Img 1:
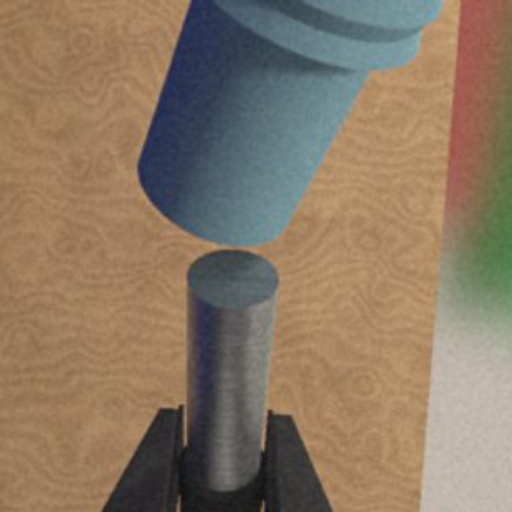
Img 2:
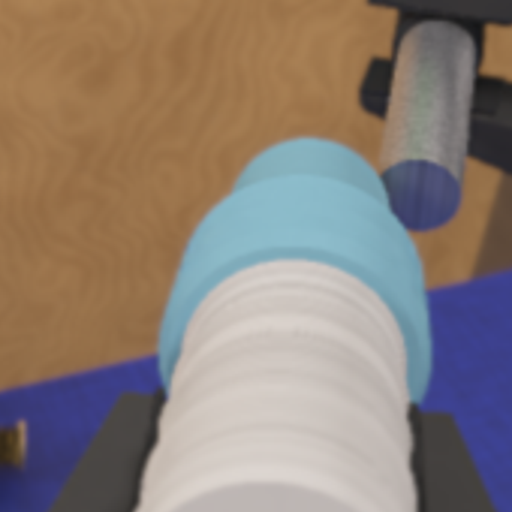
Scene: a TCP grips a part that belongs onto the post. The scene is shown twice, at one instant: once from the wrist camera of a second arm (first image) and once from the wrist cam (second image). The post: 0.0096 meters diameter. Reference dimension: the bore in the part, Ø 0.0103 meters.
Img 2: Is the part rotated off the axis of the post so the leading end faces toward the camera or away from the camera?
Away

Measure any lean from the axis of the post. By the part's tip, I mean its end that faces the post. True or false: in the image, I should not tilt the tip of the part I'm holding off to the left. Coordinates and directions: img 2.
True

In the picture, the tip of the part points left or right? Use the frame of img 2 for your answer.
left

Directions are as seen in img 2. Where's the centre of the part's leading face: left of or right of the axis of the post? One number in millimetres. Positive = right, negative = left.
-11.2

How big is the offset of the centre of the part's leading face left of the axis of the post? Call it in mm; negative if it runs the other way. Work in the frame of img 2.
11.2

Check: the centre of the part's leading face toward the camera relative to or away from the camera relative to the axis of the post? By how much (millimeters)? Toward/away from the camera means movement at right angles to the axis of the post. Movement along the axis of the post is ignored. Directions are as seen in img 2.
3.3 mm away

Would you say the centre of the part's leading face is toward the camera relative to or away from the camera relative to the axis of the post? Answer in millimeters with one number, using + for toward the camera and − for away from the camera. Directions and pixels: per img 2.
-3.3
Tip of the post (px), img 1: [232, 277]
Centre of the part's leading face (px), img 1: [214, 190]
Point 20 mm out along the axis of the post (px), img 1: [243, 91]
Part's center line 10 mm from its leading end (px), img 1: [247, 114]
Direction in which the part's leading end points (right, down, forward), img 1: [-0.34, 0.57, 0.75]
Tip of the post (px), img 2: [417, 196]
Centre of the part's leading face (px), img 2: [309, 217]
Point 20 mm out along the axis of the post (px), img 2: [401, 311]
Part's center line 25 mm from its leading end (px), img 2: [300, 299]
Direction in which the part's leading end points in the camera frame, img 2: [0.06, -0.42, 0.91]
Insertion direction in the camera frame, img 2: [0.15, -0.67, 0.73]
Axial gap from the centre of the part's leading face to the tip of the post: 2.8 mm
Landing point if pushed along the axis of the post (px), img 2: [312, 202]
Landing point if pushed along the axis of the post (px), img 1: [214, 211]
